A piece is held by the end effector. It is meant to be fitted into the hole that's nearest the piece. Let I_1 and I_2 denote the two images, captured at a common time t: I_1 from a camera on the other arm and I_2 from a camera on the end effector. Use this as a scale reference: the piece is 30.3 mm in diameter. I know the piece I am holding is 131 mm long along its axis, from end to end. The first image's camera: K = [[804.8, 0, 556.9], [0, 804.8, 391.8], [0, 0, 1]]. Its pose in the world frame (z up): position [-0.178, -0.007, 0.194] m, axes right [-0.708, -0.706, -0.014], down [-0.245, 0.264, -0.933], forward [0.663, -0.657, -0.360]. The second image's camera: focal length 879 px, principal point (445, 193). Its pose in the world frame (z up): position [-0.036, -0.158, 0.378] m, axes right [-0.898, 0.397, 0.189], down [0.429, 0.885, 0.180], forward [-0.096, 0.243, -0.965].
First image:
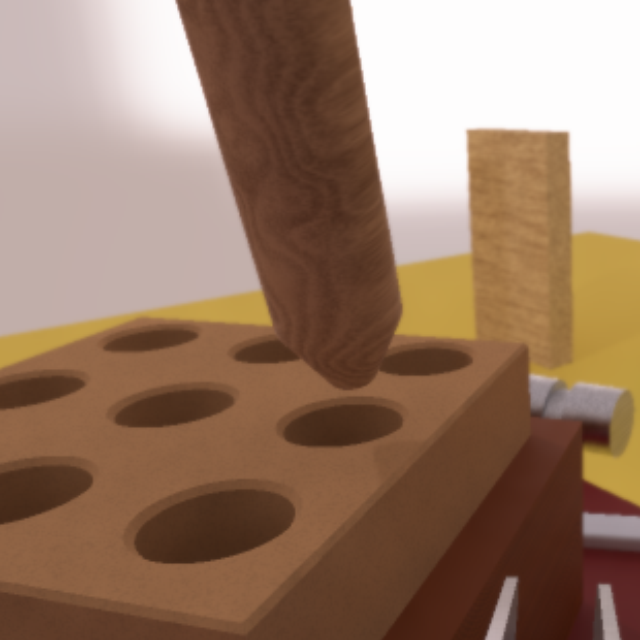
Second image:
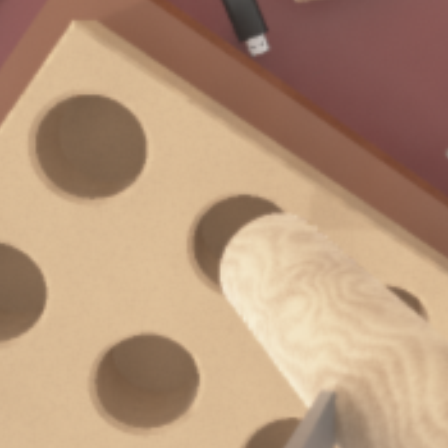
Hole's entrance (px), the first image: (343, 419)
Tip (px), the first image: (352, 374)
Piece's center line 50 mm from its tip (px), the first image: (310, 193)
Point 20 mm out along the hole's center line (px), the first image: (334, 347)
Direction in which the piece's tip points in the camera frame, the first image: [0.01, 0.76, 0.65]
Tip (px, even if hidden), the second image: (254, 244)
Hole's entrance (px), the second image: (244, 245)
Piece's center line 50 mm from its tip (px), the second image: (318, 312)
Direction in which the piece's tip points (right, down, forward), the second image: [-0.49, -0.28, 0.83]
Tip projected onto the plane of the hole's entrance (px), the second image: (255, 234)
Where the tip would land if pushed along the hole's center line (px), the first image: (358, 422)
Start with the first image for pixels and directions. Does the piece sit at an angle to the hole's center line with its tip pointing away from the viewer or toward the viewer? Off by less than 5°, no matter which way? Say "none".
Away
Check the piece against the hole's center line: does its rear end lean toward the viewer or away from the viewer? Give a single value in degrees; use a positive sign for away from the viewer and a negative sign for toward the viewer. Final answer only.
-19
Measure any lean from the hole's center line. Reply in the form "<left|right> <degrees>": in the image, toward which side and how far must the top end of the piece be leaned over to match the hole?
right 5
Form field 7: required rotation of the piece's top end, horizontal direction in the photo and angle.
Right, 5°
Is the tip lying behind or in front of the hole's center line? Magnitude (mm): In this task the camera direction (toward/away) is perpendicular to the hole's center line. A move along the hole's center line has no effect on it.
In front, 3 mm
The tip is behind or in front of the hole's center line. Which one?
In front
